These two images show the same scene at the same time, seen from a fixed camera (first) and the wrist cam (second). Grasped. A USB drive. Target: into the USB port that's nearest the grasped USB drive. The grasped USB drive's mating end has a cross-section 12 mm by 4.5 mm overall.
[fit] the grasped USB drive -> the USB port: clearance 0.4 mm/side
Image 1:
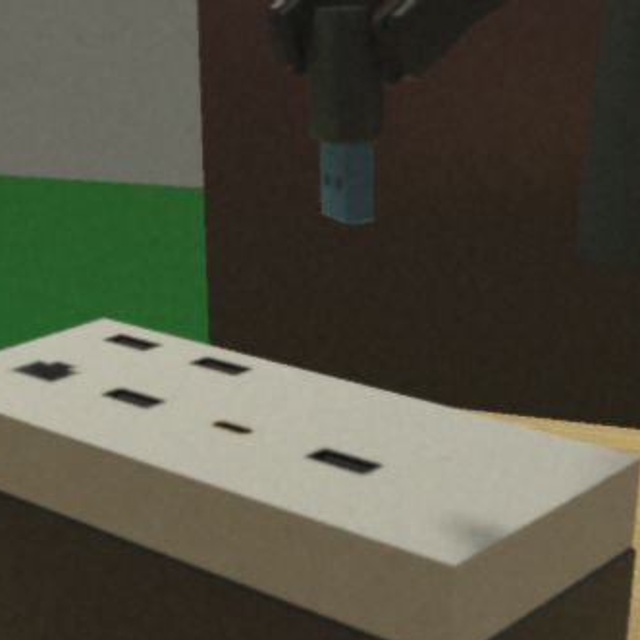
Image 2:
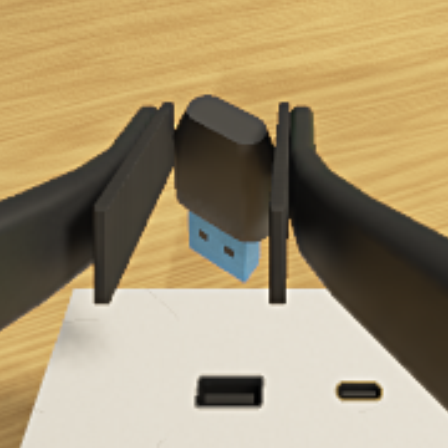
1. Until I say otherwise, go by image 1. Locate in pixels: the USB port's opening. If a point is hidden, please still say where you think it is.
(343, 461)
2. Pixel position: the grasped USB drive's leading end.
(347, 217)
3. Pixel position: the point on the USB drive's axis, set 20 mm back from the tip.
(344, 86)
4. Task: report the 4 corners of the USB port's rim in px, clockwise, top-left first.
(304, 457), (324, 448), (382, 465), (363, 474)
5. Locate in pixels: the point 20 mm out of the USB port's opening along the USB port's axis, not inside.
(344, 348)
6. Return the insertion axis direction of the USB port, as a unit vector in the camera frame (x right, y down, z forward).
[0.03, 0.90, 0.44]
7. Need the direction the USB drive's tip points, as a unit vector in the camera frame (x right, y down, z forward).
[0.05, 0.92, 0.38]
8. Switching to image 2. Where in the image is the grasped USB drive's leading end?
(223, 255)
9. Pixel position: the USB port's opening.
(229, 391)
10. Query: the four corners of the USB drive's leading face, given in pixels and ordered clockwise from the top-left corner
(204, 228), (259, 263), (244, 284), (187, 247)
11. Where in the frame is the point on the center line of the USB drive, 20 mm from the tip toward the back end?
(225, 172)
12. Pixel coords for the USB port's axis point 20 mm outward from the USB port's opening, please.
(225, 326)
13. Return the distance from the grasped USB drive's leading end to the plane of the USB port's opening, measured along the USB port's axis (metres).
0.041
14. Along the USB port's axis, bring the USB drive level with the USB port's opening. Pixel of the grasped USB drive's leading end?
(233, 399)
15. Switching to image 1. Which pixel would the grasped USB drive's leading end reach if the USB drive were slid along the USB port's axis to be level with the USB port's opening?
(345, 457)
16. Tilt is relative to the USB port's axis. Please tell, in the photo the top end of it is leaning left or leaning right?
left
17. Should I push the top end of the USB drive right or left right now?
Right
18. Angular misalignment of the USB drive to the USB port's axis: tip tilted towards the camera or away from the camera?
Towards
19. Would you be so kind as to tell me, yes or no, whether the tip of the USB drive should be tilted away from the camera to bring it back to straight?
Yes
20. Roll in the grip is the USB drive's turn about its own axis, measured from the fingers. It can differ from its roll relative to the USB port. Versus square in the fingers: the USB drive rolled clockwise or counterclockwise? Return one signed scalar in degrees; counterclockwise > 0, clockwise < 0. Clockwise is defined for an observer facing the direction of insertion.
-31
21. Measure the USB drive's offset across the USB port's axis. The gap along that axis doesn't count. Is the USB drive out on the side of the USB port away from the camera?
Yes
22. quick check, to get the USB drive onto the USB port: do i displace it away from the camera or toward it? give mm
toward the camera, 2 mm
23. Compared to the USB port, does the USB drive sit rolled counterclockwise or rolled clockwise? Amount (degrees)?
31° clockwise
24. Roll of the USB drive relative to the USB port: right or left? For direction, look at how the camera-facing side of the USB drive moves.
Left
